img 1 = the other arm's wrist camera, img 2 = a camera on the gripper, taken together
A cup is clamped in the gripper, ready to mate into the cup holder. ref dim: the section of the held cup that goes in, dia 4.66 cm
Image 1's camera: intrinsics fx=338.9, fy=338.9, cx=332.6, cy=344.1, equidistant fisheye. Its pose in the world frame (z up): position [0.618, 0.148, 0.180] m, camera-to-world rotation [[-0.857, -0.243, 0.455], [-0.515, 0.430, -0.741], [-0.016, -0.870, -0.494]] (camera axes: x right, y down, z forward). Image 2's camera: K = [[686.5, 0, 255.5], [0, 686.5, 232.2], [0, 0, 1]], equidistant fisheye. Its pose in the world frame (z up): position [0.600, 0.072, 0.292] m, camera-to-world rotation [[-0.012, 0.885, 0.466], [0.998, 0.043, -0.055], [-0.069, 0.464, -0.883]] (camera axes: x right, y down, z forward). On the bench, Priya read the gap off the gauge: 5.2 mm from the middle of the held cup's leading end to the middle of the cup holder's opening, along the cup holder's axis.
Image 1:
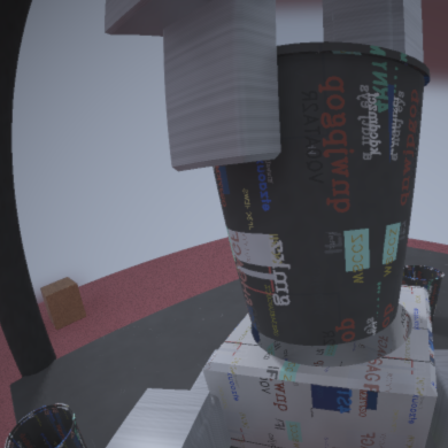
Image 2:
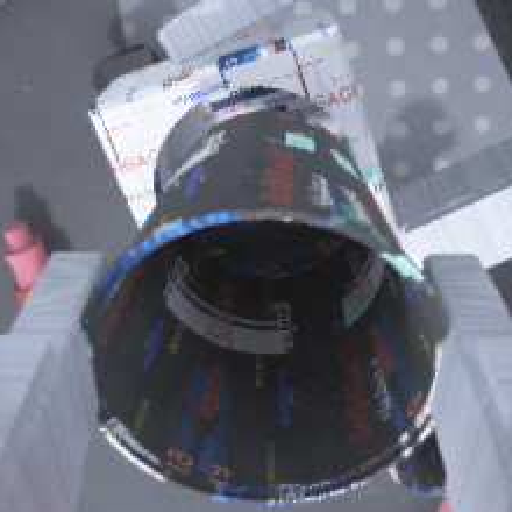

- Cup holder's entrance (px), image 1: (331, 318)
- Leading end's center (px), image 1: (323, 307)
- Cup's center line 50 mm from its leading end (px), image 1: (314, 143)
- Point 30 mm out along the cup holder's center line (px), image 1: (329, 228)
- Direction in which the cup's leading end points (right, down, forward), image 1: [0.04, 0.85, 0.52]
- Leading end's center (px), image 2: (268, 199)
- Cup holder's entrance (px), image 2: (256, 187)
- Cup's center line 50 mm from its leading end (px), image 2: (265, 314)
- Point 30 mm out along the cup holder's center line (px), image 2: (255, 240)
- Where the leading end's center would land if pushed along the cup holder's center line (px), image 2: (268, 191)
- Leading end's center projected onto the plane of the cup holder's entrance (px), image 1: (324, 321)
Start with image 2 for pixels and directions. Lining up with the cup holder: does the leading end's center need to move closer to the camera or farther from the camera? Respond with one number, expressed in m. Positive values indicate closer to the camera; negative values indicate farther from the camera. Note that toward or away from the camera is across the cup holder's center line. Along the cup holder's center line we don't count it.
+0.001
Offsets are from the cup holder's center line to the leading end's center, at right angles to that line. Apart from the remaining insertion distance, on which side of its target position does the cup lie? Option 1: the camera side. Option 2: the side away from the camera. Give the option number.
2
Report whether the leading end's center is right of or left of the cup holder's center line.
Right
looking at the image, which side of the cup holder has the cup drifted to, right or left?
right
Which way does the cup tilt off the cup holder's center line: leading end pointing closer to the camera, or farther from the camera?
Closer
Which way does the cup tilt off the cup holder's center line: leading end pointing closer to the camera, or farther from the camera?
Closer
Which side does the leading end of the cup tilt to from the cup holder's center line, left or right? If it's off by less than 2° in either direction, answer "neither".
neither
